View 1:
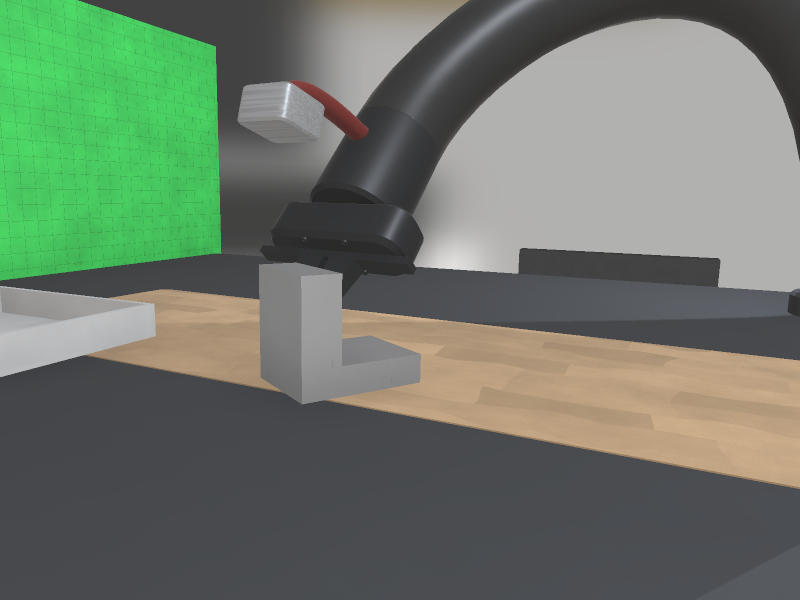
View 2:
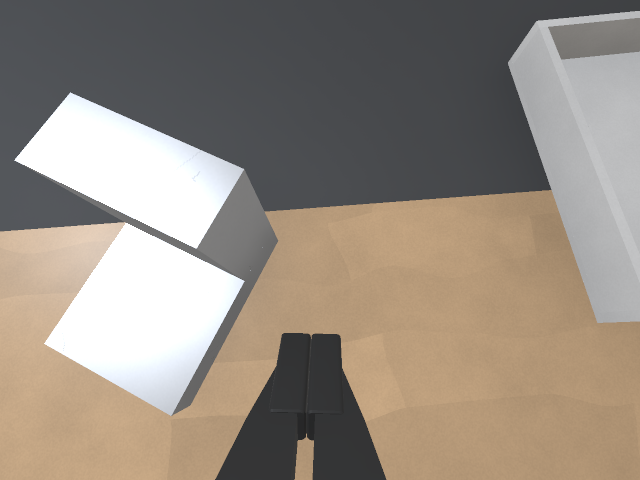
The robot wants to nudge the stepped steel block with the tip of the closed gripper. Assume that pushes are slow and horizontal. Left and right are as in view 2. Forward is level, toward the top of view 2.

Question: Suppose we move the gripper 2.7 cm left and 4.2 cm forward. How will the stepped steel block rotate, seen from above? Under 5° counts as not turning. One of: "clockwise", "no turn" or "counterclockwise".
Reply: counterclockwise
